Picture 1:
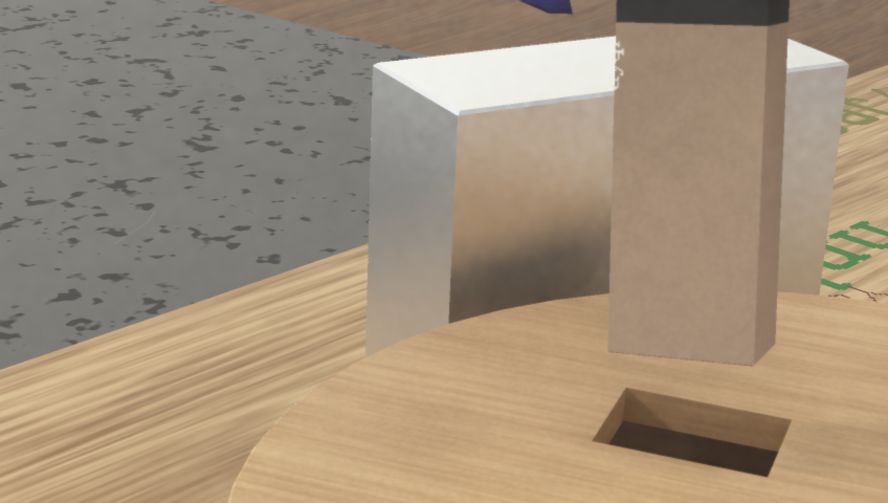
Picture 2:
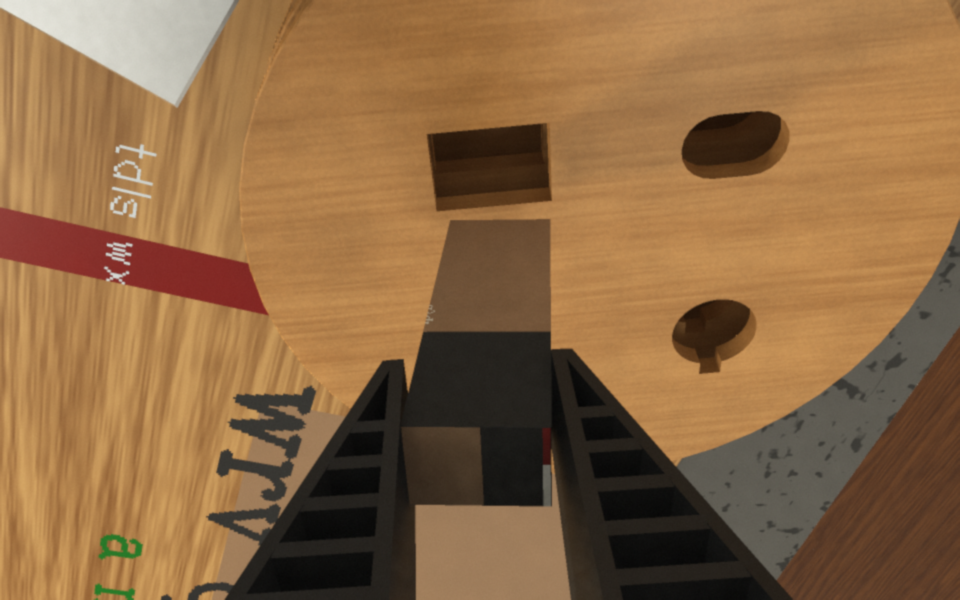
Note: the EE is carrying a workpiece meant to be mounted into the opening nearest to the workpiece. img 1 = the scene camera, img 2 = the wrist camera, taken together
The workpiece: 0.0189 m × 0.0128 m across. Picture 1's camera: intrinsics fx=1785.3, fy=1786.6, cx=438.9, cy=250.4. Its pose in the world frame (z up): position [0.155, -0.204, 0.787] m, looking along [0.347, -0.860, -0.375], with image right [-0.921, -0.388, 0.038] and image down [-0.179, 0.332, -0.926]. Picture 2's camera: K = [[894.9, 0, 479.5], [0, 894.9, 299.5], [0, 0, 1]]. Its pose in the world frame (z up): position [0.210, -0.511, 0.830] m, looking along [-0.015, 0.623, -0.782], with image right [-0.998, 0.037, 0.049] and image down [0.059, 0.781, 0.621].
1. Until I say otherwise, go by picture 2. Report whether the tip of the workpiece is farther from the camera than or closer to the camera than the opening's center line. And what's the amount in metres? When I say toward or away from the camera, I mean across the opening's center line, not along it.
0.0087 m farther

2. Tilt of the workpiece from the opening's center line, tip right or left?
Right

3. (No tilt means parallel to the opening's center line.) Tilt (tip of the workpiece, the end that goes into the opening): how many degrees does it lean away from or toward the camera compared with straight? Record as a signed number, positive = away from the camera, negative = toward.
11°

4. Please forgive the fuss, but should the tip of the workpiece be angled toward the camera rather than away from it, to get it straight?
Yes

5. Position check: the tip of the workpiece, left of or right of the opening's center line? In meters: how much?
0.0001 m right

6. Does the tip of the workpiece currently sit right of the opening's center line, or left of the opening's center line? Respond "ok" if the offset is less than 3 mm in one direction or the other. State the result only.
ok

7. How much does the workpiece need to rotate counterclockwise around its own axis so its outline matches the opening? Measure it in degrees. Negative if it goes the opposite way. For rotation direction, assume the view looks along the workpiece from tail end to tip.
2

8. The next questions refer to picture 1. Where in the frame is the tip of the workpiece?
(692, 348)

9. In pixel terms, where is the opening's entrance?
(693, 430)

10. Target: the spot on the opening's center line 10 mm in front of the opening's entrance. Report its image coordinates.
(700, 364)

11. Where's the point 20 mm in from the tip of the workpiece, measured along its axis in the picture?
(697, 195)

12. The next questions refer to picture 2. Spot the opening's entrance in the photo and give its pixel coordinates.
(491, 168)

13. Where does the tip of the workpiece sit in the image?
(501, 250)

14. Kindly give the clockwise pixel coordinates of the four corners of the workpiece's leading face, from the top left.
(450, 219), (550, 218), (550, 279), (453, 280)

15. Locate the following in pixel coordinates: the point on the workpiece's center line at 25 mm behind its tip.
(494, 313)

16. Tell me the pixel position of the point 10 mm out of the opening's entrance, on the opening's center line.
(494, 195)

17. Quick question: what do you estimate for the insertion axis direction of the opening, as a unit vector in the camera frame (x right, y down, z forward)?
[-0.05, -0.62, 0.78]

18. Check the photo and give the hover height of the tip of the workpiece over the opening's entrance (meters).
0.0161

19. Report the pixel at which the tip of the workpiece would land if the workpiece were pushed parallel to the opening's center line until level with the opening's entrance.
(495, 205)

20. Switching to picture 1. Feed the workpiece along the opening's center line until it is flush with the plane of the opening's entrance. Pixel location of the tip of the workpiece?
(681, 458)

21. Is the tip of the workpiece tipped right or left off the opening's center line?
Right

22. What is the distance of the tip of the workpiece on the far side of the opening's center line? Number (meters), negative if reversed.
-0.0086

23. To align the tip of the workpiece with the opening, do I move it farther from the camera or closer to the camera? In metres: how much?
0.0086 m farther
